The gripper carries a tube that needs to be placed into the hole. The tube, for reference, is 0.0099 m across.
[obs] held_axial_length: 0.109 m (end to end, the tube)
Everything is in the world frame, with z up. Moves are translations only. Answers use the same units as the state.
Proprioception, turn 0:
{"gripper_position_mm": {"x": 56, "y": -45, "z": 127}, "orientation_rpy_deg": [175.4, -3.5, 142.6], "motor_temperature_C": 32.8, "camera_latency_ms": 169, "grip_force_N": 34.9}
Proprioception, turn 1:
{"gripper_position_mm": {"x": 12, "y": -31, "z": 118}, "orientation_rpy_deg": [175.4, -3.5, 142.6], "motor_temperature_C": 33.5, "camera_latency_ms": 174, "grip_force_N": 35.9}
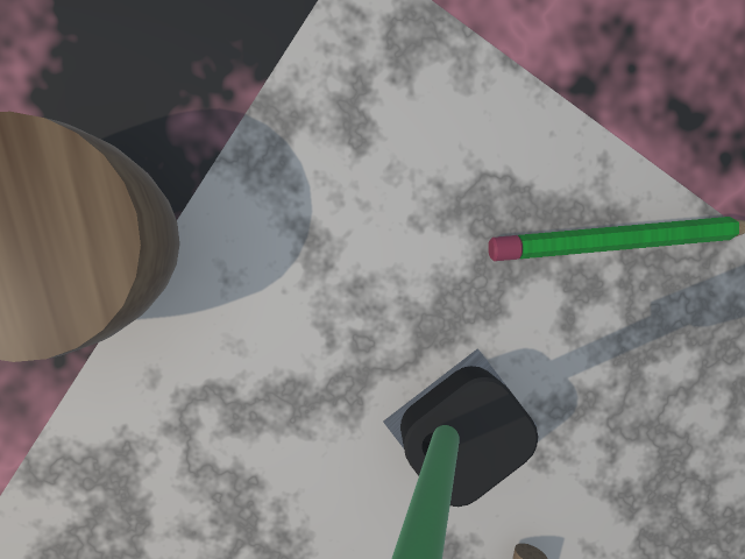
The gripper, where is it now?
{"x": 12, "y": -31, "z": 118}
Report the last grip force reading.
35.9 N
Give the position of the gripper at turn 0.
{"x": 56, "y": -45, "z": 127}
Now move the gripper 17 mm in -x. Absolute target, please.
{"x": -5, "y": -31, "z": 118}
